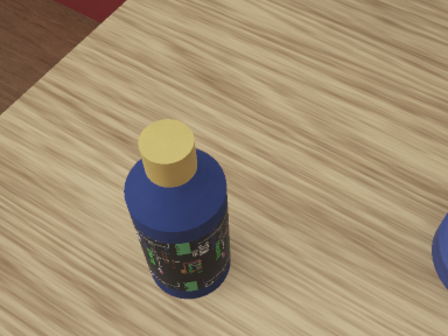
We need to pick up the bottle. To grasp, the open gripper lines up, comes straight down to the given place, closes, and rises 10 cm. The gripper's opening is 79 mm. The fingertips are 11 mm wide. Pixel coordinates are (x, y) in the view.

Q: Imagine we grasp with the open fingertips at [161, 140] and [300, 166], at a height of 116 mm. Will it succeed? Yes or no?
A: No
